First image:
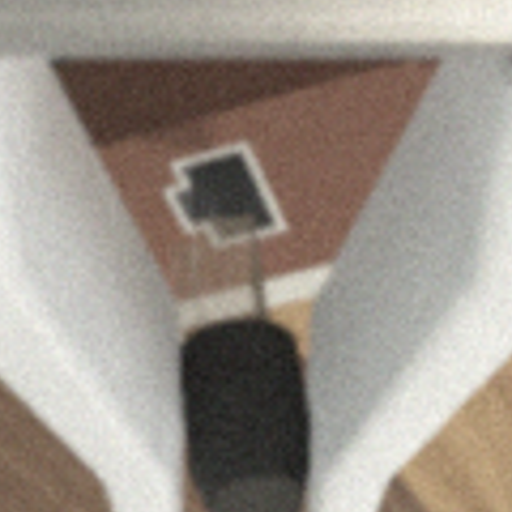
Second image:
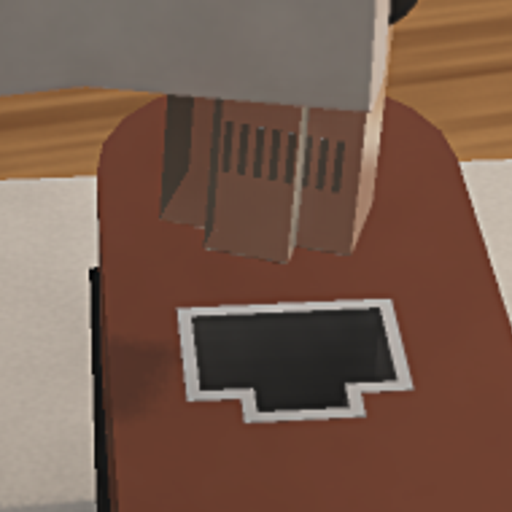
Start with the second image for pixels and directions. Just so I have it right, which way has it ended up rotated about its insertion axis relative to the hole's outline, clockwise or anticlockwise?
Clockwise
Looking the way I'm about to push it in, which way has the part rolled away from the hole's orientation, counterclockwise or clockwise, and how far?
Clockwise, 20°.
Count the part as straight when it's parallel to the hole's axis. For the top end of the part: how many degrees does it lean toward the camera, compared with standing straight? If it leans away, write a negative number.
-6°
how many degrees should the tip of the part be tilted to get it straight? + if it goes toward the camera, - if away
-6°
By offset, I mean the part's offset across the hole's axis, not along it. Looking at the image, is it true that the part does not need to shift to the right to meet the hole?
No
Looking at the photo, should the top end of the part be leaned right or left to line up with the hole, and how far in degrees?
Left, 3°
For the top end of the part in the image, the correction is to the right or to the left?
left
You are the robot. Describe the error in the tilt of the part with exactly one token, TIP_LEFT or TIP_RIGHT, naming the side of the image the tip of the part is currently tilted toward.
TIP_LEFT
